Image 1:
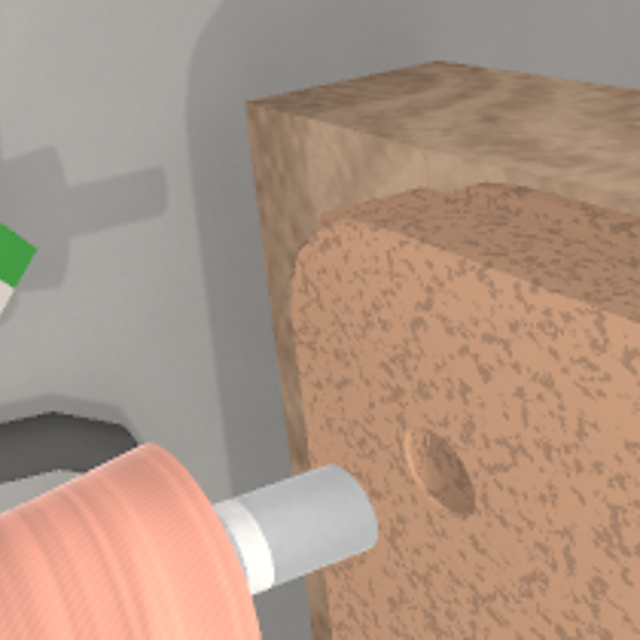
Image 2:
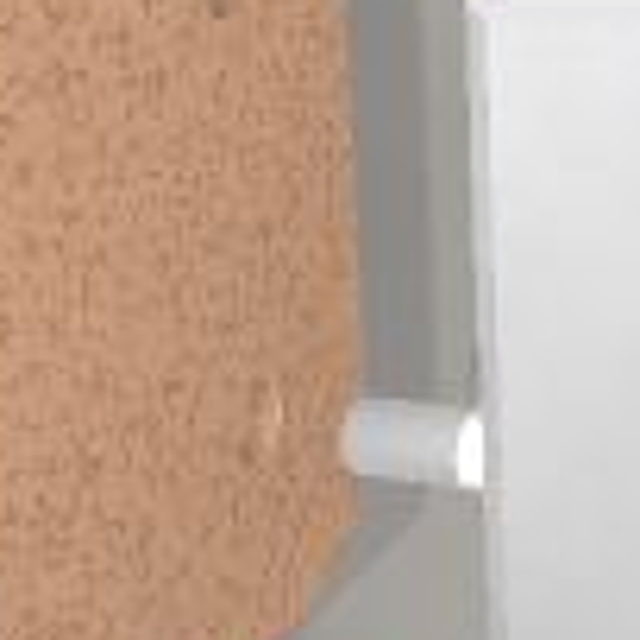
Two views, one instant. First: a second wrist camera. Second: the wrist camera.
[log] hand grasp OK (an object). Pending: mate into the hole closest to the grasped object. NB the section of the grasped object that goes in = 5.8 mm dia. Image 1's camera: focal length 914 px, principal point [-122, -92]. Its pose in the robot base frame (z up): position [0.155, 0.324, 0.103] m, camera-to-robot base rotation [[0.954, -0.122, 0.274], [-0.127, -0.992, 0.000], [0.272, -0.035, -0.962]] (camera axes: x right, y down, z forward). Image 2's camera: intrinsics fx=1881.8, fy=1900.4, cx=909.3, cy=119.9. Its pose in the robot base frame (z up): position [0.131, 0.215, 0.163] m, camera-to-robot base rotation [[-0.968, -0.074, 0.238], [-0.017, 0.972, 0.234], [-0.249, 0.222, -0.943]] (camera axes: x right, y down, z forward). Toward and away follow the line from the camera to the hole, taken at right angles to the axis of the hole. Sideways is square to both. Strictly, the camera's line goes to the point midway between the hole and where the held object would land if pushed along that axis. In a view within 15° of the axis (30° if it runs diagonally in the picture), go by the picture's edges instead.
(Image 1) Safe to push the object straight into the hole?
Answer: Yes. It's lined up and straight, so push it straight in.
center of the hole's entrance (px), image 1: [438, 471]
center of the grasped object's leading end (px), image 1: [350, 505]
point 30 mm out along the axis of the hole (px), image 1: [115, 591]
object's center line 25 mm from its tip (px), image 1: [67, 609]
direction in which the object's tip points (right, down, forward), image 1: [0.95, -0.12, 0.27]
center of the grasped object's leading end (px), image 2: [359, 434]
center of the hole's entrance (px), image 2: [257, 421]
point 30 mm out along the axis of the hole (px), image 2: [615, 467]
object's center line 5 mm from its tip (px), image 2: [418, 441]
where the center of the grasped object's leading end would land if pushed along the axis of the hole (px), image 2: [257, 421]
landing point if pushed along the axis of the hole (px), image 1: [438, 472]
